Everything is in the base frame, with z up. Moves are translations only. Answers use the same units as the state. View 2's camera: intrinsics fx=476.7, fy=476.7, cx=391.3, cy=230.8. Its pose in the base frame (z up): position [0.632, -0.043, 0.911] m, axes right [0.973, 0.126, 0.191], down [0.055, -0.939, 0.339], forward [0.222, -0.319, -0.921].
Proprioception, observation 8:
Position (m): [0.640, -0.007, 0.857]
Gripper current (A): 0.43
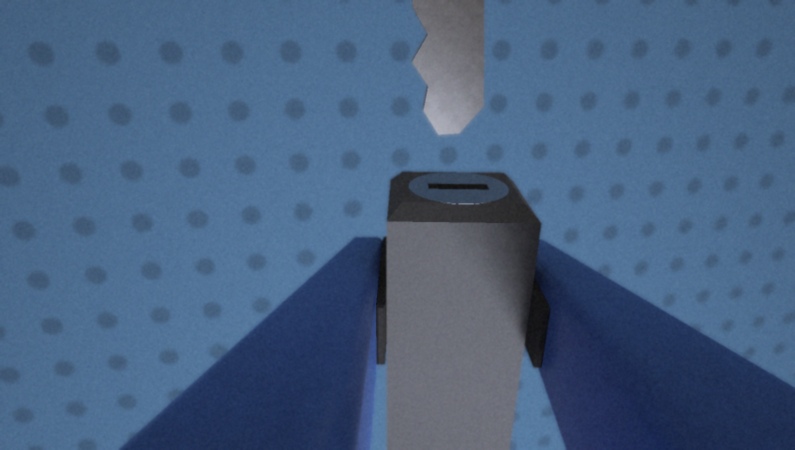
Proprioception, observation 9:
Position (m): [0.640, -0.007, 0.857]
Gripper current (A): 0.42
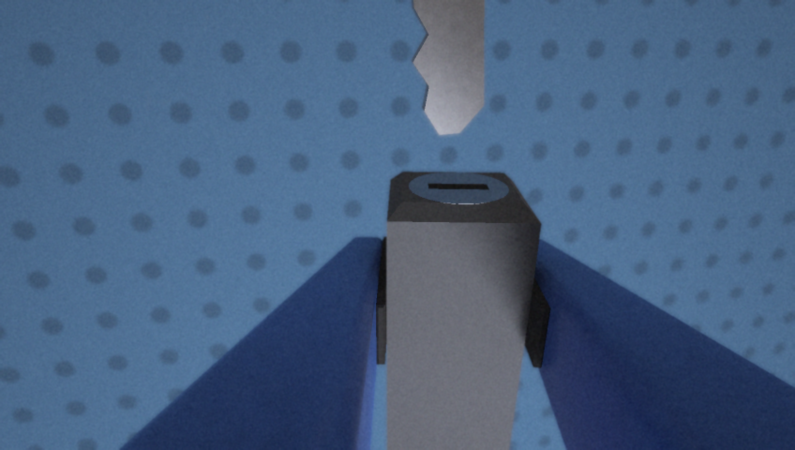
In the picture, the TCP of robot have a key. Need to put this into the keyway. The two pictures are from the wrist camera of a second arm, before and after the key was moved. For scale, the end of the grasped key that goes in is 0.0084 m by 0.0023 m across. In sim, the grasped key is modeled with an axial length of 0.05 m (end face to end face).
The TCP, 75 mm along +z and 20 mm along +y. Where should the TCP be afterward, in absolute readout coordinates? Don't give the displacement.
[0.640, 0.013, 0.932]
